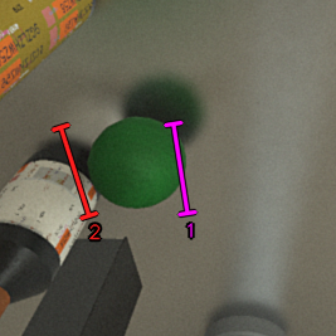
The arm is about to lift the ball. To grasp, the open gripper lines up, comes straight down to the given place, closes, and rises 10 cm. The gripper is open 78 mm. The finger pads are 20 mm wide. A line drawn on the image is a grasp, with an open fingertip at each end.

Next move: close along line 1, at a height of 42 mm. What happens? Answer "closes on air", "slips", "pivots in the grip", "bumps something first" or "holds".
slips
